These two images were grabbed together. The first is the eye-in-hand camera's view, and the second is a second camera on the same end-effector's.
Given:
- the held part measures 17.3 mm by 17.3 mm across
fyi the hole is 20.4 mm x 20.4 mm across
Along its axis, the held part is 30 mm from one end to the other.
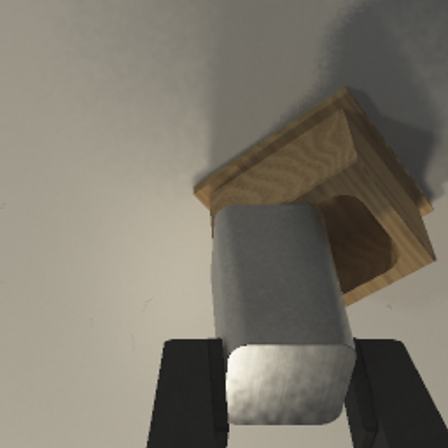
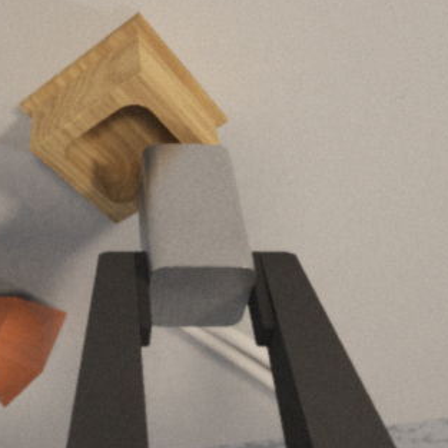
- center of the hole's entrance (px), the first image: (326, 254)
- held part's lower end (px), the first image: (264, 247)
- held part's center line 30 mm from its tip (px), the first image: (286, 386)
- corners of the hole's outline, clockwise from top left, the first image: (242, 249), (349, 185), (409, 259), (306, 313)
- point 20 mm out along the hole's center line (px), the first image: (345, 342)
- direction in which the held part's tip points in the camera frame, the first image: [0.00, -0.72, 0.69]
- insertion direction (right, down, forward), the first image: [0.00, -0.74, 0.67]
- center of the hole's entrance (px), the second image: (127, 157)
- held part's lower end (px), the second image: (182, 177)
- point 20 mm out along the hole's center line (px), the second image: (132, 229)
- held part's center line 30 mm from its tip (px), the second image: (198, 297)
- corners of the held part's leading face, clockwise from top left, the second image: (141, 143), (232, 143), (218, 207), (136, 207)
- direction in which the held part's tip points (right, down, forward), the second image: [0.00, -0.76, 0.65]
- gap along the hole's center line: 2.0 mm
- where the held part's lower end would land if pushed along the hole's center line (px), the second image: (181, 170)
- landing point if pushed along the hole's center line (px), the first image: (263, 239)

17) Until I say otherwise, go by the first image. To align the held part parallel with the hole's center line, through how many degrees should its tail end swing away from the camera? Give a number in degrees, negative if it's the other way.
1.5

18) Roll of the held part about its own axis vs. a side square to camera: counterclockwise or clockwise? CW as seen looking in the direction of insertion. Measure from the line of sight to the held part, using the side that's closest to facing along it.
clockwise

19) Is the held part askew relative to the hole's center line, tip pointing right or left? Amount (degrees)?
left, 0.5 deg

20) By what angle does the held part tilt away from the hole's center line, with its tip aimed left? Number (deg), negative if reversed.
0.5

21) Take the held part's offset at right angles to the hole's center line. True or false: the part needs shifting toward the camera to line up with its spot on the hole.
False

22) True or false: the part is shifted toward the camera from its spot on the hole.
True

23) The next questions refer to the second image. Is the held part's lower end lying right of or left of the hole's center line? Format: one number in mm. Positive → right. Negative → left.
10.4

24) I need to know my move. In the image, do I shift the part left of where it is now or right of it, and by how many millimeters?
Left of it, 10.4 mm

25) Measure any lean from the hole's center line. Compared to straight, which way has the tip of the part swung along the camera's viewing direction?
Toward the camera

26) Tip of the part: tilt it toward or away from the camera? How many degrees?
Away, 1.5°
